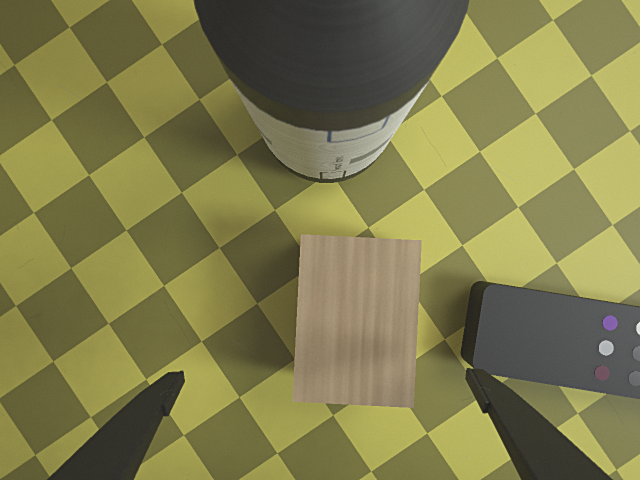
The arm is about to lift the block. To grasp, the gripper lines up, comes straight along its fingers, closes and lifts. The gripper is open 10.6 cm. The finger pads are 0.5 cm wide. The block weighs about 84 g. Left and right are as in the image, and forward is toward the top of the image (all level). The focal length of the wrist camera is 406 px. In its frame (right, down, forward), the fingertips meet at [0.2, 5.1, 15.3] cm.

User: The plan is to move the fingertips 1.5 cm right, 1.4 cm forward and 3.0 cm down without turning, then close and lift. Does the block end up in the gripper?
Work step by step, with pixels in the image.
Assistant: Open fingertips: [239, 322] and [474, 319]
Their height above the table: 2.7 cm
Way in: clear.
The fingers overlap it by 1.2 cm from their tips.
Width at the pads: 5.1 cm
Once gripped, the pads press on it head-on.
Weight: about 84 g
Center of mass: [353, 313]
The pads can hold that.
Answer: Yes

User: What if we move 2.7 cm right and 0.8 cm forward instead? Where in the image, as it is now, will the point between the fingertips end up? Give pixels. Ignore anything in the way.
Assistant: [396, 353]

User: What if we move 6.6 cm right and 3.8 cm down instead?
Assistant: [465, 348]

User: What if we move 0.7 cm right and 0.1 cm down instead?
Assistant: [342, 373]

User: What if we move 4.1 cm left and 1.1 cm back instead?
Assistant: [216, 403]
